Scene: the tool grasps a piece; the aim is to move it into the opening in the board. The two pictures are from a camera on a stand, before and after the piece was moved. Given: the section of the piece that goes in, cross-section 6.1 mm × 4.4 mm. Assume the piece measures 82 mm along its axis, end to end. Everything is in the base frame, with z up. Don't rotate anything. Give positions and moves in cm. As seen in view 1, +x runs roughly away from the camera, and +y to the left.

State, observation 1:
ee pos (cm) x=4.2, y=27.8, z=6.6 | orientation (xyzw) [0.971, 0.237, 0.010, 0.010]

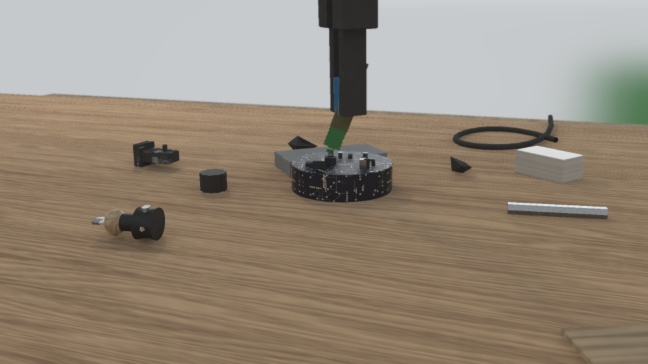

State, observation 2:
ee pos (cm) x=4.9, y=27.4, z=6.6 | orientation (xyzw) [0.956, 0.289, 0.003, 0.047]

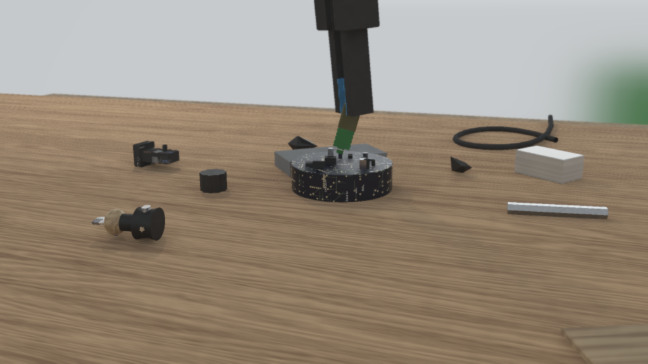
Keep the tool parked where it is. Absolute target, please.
x=4.9, y=27.4, z=6.6
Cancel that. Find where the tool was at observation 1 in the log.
x=4.2, y=27.8, z=6.6
